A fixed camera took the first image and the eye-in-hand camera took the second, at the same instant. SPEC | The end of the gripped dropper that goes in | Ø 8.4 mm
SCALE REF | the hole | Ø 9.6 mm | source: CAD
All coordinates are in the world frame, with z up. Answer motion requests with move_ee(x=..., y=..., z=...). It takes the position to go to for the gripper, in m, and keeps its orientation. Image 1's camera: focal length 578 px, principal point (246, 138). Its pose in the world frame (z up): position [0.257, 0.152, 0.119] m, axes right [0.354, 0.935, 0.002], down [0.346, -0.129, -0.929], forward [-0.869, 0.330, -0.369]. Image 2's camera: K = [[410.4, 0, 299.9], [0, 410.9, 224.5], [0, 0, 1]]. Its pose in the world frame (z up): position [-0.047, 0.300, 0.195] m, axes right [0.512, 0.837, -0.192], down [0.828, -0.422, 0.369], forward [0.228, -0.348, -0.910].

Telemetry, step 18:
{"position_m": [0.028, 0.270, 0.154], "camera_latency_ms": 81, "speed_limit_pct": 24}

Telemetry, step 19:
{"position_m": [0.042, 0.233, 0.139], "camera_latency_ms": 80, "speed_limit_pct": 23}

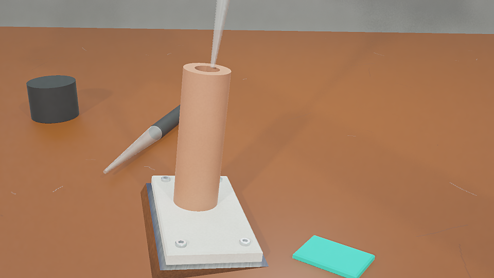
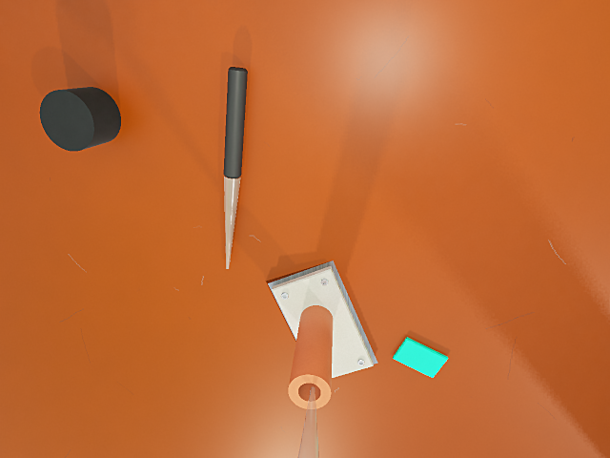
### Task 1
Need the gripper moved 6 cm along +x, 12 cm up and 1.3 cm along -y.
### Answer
move_ee(x=0.102, y=0.220, z=0.259)
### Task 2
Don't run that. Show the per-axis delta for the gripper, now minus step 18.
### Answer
[0.014, -0.037, -0.015]
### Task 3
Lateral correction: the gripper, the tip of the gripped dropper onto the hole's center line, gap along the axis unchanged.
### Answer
move_ee(x=0.043, y=0.231, z=0.139)
